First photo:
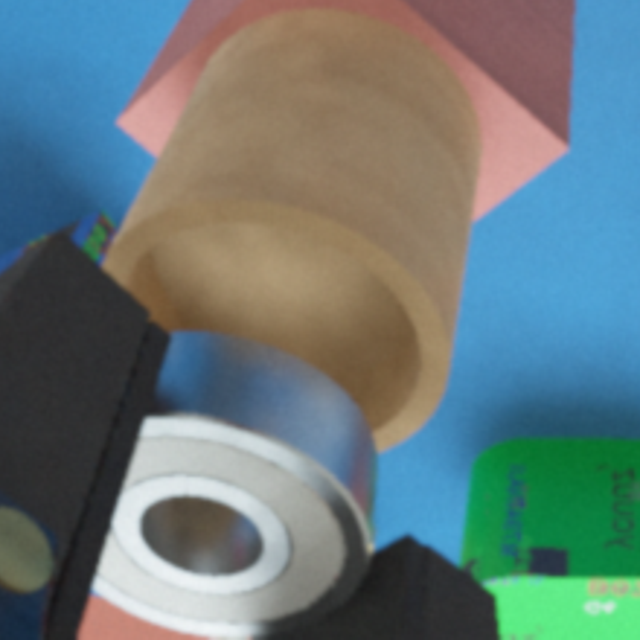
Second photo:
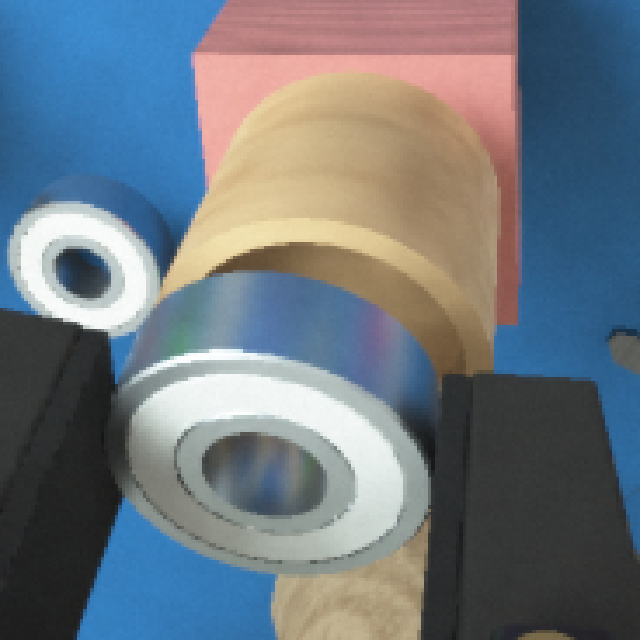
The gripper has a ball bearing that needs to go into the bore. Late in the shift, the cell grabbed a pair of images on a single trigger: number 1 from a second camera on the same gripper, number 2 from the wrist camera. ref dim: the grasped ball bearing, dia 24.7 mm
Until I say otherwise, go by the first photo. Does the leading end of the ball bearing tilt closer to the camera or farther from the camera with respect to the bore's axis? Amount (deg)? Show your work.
Leading end at [221, 451]
10 mm back along its center line: [199, 543]
If it were straight, that would be at [189, 547]
The difference has a component of 6.9 px closer to the camera
At about 7.55 px/mm, that's 6.9 / 7.55 = 0.9 mm
Its rear end leans asin(0.9 / 10) = 5° that way, so its leading end points farther from the camera
So: farther, 5°
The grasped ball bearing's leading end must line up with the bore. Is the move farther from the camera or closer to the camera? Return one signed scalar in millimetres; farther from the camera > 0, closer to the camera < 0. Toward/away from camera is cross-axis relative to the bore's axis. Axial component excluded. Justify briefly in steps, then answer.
The first photo: leading end at [221, 451], bore at [267, 344]
The second photo: leading end at [284, 391], bore at [318, 365]
Let g be the gap along the axis, d the offset away from the first photo's camera, and s the offset to the right in the first photo
s ≈ -0.8 mm
In the first photo it looks 9.5 mm out along the axis: 0.71 g + 0.7 d = 9.5
In the second photo it looks 2.8 mm out along the axis: 0.61 g - 0.59 d + 0.53 s = 2.8
Solving: g = 9.3 mm, d = 4.1 mm
So: -4.1
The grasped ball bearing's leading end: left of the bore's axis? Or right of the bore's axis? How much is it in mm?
left, 0.8 mm
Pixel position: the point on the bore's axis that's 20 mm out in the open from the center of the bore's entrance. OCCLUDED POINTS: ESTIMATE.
[208, 528]
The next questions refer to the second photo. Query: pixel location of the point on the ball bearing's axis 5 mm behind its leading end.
[274, 435]
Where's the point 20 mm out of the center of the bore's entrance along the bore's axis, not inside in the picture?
[282, 518]
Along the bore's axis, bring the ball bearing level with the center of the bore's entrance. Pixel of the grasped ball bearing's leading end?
[302, 327]
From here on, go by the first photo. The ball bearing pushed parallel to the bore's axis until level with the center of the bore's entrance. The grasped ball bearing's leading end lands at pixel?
[247, 372]
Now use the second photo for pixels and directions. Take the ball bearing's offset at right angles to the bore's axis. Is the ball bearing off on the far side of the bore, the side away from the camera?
No
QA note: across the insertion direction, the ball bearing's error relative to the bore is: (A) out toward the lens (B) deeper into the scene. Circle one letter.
A
